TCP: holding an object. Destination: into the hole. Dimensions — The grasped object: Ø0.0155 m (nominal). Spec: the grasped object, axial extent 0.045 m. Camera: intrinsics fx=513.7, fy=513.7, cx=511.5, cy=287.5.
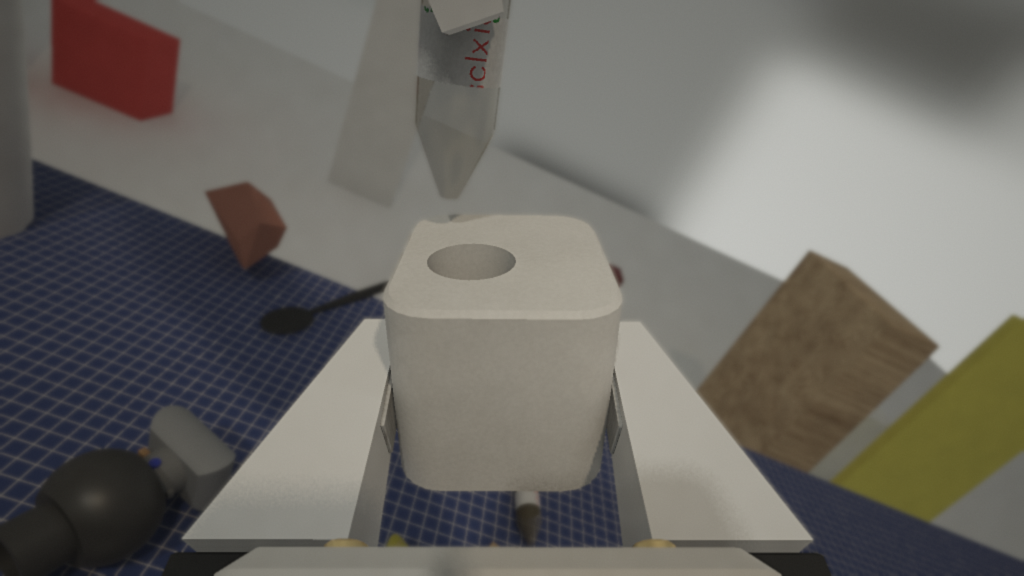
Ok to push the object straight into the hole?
No. Tilt the object's rear end 7 deg left, pivoting on its tip. Shift the object 0.39 cm right and 1.69 cm toward the camera. Then push it straight in.
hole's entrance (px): [471, 260]
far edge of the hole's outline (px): [470, 243]
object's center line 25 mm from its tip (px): [460, 64]
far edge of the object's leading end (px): [449, 193]
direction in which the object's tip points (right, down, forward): [-0.14, 0.88, 0.45]
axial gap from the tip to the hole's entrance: 0.68 cm
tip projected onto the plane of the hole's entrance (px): [450, 228]
